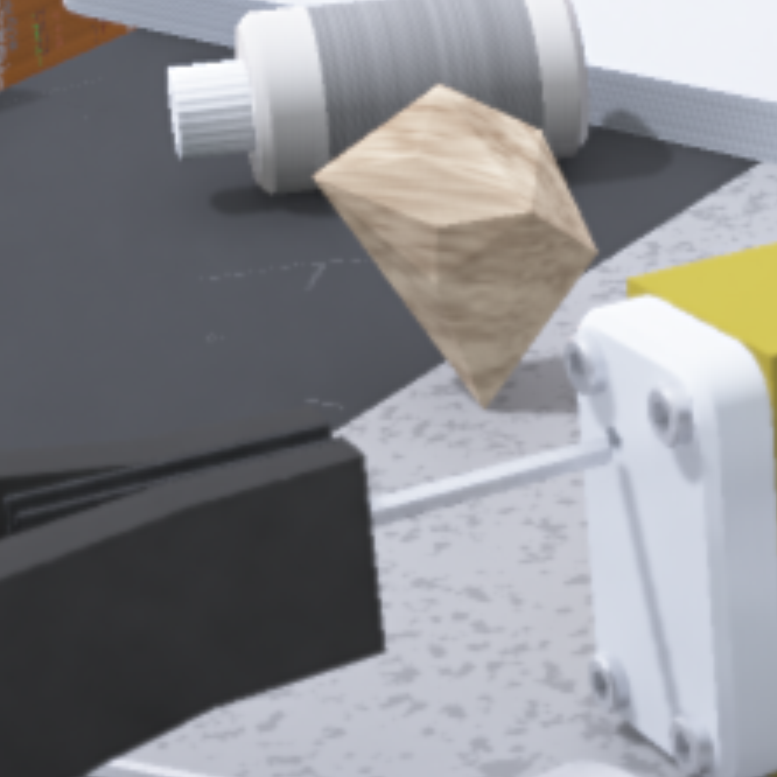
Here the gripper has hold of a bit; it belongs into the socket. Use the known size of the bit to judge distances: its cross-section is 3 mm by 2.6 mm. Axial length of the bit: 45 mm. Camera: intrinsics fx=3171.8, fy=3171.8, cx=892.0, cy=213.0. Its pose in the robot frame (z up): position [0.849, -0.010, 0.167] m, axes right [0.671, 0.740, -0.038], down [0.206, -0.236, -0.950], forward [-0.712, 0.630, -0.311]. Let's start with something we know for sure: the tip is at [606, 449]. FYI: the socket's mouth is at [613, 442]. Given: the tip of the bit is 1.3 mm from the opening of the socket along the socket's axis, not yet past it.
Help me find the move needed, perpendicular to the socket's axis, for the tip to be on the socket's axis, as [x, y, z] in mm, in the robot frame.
[-0.8, 0.1, 0.3]
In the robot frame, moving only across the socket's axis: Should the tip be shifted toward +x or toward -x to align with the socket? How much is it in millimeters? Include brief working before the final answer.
Move toward the bottom of the picture ≈ -0.6 mm, along [0.41, -0.07, -0.91]
Move away from the viewer ≈ 0.6 mm, along [-0.90, 0.14, -0.41]
x: -0.6 × 0.41 + 0.6 × -0.9 = -0.8 mm
=> -x, 0.8 mm
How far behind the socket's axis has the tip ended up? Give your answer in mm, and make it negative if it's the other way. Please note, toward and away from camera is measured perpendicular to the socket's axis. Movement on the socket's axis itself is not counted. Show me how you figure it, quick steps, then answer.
Tip at [606, 449], socket at [613, 442]
Gap along the axis ≈ 1.3 mm
Pushed straight in, it lands at [617, 446]
Its miss has a component of 2.5 px toward the viewer
Scale that way ≈ 4.1 px/mm
Offset = 2.5 / 4.1 = 0.6 mm
=> -0.6
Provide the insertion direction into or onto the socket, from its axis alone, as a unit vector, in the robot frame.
[0.16, 0.99, 0.00]
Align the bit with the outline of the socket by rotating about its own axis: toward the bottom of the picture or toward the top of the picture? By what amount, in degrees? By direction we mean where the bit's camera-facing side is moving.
Can't tell exactly from this view: probably between 7° up and 49° down. I'd look again from closer, or from another side.
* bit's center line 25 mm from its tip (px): [383, 510]
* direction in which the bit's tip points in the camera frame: [0.84, -0.20, 0.51]
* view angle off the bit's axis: 65°
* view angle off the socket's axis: 65°
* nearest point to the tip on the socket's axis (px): [603, 445]
